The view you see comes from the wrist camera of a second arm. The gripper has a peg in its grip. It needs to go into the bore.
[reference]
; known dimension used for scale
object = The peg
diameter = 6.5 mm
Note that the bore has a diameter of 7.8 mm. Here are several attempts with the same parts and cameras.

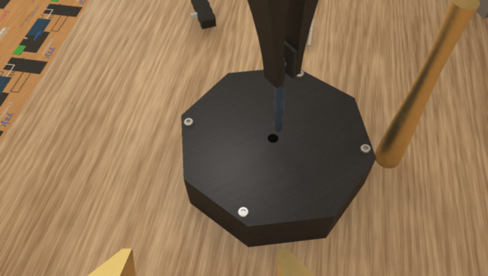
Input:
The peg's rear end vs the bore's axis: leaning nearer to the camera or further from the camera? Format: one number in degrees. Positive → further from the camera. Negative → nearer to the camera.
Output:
-3
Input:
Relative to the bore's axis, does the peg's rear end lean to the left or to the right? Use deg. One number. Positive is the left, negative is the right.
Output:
2
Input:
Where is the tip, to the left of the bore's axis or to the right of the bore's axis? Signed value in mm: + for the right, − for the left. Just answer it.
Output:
3
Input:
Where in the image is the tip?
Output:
[278, 129]

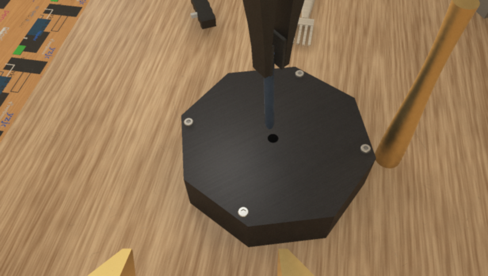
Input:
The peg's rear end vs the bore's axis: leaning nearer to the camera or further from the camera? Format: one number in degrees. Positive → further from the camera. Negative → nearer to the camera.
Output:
1
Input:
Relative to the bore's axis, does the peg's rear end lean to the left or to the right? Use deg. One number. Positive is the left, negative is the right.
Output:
3
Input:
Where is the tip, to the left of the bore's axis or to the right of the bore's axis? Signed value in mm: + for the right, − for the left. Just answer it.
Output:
-3
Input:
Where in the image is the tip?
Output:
[269, 126]

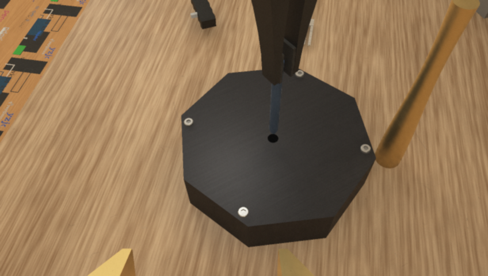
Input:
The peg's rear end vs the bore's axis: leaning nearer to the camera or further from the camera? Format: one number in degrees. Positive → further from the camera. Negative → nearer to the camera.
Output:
0
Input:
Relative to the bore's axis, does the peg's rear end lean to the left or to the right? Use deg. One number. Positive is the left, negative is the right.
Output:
0
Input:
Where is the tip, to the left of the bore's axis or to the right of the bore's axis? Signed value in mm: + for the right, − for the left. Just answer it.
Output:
0
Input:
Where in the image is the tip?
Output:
[273, 131]

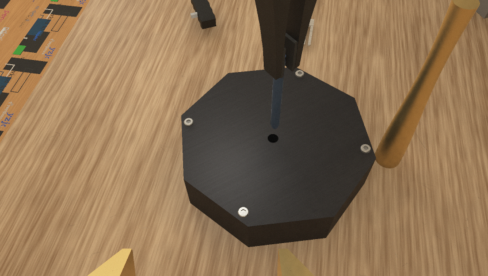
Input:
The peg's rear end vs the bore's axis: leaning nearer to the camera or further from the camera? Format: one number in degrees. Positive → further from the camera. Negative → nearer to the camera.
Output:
0
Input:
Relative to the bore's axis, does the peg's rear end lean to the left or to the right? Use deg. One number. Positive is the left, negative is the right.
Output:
0
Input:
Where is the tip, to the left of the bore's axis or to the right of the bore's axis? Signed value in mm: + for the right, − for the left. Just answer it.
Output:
1
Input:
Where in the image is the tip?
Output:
[274, 126]
